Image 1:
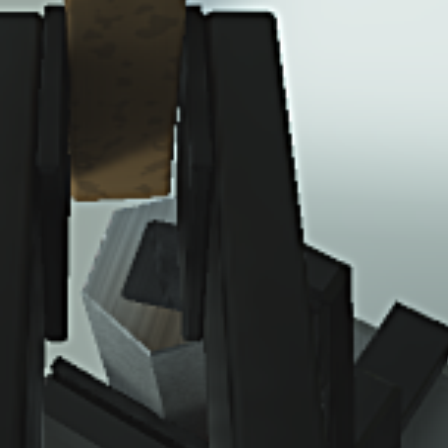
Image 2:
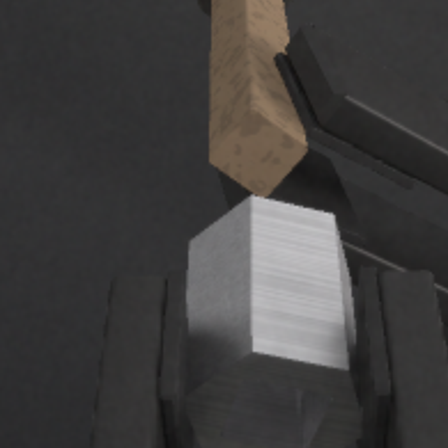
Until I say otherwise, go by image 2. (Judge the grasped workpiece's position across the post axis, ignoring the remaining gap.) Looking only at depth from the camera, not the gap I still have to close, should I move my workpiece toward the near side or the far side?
Toward the near side.
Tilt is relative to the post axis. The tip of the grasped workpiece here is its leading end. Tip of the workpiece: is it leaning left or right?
Right.
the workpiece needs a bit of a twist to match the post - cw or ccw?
cw
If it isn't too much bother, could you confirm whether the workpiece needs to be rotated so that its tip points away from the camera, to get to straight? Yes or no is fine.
Yes
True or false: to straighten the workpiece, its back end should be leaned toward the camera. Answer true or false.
true
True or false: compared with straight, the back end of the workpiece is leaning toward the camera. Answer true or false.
false
